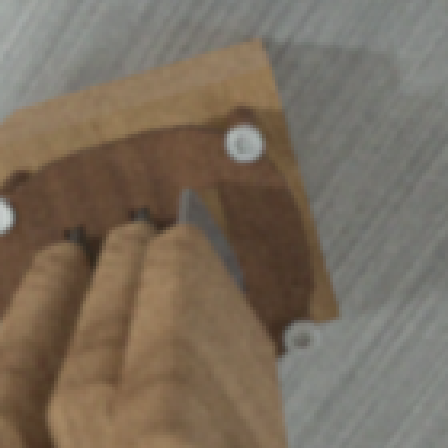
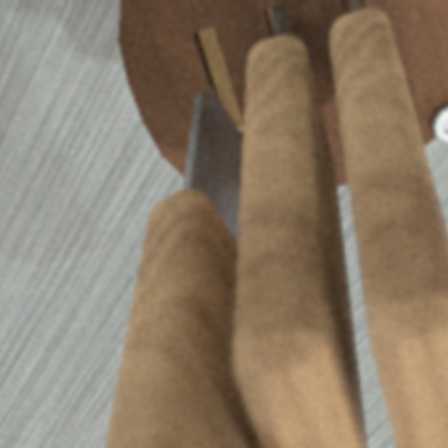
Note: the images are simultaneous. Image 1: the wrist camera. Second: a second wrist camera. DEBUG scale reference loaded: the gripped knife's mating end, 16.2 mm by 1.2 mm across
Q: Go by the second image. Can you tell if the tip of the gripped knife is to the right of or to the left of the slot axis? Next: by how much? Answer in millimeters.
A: Right, 2 mm
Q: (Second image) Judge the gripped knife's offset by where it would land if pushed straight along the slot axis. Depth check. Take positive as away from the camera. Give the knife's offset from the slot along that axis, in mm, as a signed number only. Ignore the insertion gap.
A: +4
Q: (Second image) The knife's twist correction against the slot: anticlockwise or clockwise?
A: The twist correction is clockwise.
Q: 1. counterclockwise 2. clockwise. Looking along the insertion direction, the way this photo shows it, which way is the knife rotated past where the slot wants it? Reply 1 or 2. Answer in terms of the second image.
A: 1
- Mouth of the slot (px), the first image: (221, 242)
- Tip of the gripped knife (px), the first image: (213, 221)
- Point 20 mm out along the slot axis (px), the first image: (221, 274)
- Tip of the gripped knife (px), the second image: (230, 120)
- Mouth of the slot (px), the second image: (222, 91)
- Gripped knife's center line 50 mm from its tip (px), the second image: (218, 287)
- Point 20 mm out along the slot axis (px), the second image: (217, 145)
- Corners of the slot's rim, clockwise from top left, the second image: (192, 33), (213, 26), (249, 144), (230, 150)
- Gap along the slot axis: 2 mm
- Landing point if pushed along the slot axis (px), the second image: (231, 116)
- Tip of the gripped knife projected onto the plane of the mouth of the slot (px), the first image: (213, 219)
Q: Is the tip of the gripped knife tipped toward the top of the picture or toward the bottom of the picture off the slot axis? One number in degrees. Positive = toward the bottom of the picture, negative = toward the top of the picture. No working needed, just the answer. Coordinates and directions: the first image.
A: 0
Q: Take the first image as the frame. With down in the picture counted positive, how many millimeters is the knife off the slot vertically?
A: -4 mm
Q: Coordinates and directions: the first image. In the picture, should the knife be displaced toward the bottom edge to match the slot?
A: Yes
